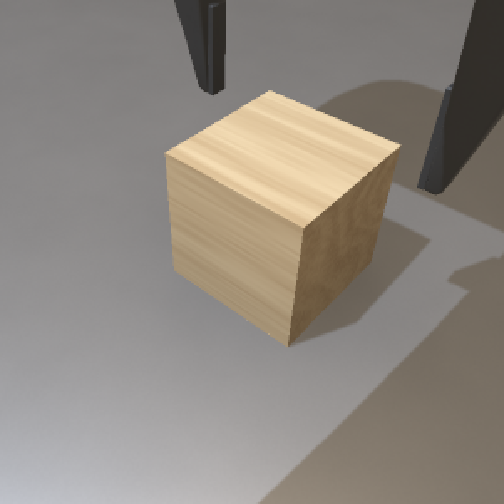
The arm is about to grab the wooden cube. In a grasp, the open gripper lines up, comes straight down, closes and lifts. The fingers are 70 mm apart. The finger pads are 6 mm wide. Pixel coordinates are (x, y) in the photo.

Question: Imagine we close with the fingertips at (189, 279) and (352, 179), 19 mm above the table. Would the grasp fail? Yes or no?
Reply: No
